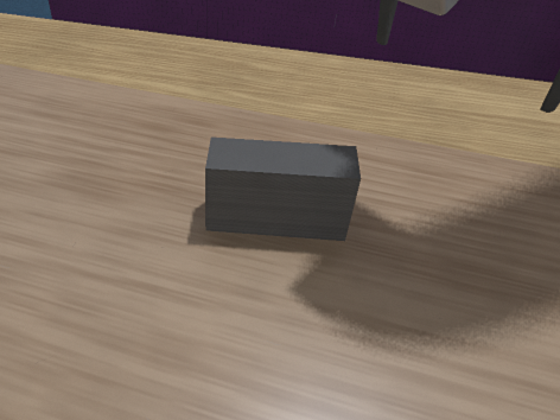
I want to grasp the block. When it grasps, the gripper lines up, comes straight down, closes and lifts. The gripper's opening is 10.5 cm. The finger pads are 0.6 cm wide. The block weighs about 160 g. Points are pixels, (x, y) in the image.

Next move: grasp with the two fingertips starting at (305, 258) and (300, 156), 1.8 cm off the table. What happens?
It's held firmly, and lifts cleanly.
